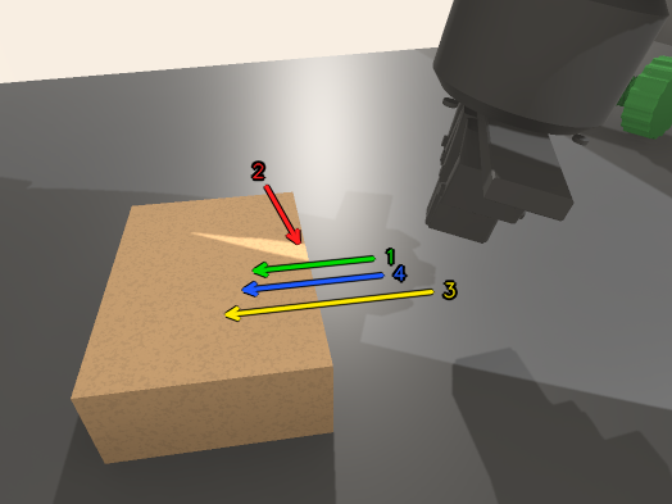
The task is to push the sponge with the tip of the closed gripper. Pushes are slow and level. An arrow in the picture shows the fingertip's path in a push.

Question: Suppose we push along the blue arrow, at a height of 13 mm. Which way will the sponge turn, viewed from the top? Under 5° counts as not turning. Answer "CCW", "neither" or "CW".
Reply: CCW
